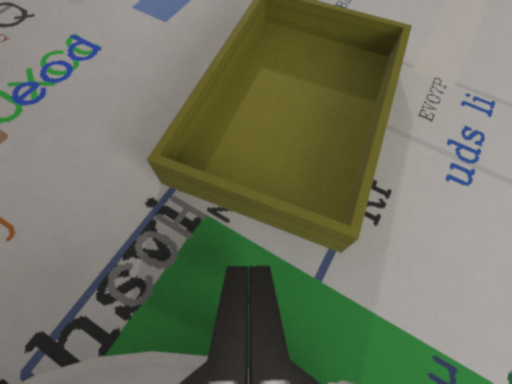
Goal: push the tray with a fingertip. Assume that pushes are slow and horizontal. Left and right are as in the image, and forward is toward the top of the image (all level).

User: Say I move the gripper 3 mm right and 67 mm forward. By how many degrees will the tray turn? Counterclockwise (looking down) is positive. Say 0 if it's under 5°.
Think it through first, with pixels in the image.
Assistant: The push goes from [248, 283] to [256, 139].
In the image, it goes mostly up.
The center of mass is at [294, 104]. Projected to the push's height, it's at [296, 95].
The push's line passes left of the center of mass.
Pushing up, left of the center of mass, turns it clockwise.
Answer: -6
